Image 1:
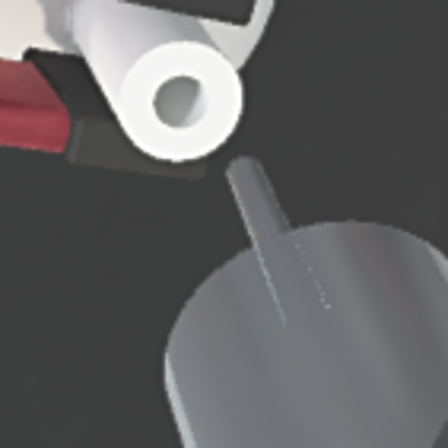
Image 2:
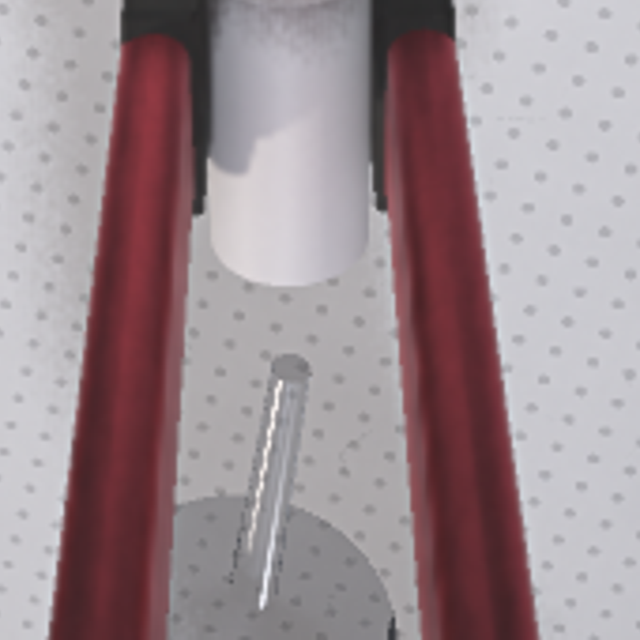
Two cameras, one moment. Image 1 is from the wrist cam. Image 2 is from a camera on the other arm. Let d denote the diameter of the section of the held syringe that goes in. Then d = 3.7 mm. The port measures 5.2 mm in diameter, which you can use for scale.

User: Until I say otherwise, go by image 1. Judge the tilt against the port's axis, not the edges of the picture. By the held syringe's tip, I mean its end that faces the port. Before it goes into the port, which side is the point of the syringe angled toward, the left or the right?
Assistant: It's angled toward the right.
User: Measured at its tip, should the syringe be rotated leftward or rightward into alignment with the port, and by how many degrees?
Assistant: Leftward, 3.4°
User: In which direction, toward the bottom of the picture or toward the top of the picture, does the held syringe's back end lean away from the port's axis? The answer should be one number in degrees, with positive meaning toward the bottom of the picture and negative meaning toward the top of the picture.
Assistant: 8.0
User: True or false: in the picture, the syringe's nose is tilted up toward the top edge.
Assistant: True
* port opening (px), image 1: (181, 102)
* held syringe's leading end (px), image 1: (244, 171)
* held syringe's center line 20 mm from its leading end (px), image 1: (308, 320)
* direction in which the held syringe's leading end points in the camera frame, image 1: [-0.35, -0.70, 0.62]
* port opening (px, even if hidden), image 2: (290, 231)
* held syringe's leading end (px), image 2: (291, 368)
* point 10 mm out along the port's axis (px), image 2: (291, 348)
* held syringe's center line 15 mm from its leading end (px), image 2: (263, 529)
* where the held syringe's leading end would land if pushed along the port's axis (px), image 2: (290, 212)
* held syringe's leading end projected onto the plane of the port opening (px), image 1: (202, 106)
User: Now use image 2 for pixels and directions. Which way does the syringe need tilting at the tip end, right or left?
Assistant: Left
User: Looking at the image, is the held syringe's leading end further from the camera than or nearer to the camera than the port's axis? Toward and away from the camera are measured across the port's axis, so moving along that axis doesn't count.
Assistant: further
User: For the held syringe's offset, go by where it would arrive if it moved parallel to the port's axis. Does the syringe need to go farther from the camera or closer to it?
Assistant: Closer to the camera, by 2.0 mm.
